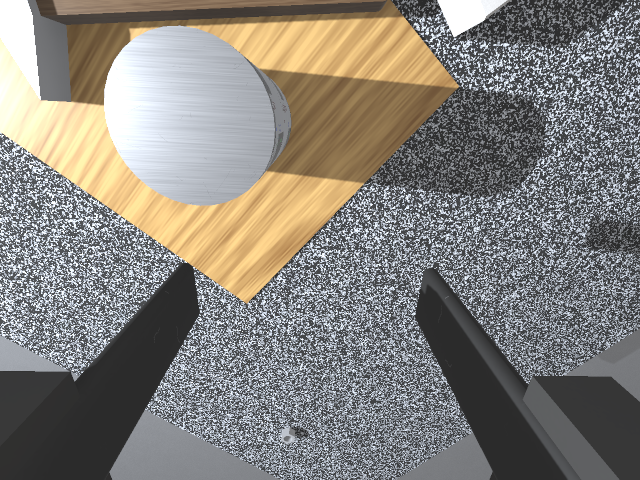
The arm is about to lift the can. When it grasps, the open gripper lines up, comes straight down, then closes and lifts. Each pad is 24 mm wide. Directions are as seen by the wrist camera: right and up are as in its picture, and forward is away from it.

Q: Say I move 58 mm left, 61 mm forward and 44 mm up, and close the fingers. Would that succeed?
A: No

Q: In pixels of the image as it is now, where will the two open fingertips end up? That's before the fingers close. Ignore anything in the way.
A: [141, 196] and [286, 200]

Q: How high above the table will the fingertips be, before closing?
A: 82 mm
